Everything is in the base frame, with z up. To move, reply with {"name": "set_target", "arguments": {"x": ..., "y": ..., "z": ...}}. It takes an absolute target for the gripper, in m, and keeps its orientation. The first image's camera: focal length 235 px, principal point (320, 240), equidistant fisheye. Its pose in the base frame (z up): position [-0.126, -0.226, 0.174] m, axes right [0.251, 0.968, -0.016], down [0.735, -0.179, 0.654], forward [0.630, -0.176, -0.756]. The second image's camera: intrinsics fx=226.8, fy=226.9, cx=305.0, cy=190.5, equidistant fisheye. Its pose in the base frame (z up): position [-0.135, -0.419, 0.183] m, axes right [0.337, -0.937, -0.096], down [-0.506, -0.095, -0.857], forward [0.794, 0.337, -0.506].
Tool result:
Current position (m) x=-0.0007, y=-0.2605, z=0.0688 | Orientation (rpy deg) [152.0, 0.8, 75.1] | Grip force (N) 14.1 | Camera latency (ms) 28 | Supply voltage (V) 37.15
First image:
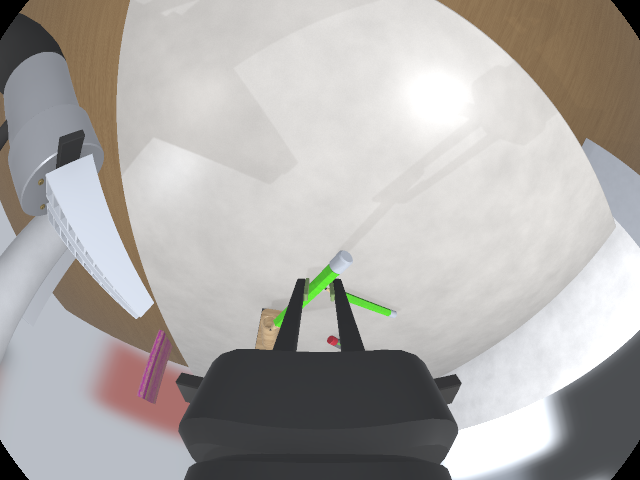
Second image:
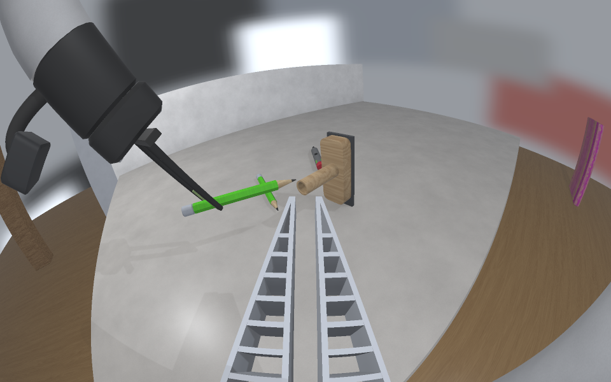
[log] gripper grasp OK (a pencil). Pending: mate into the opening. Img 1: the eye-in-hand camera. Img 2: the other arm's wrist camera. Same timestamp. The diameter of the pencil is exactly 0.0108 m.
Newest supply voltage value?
37.15 V

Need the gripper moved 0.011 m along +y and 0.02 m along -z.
{"name": "set_target", "arguments": {"x": -0.0007, "y": -0.2495, "z": 0.0488}}
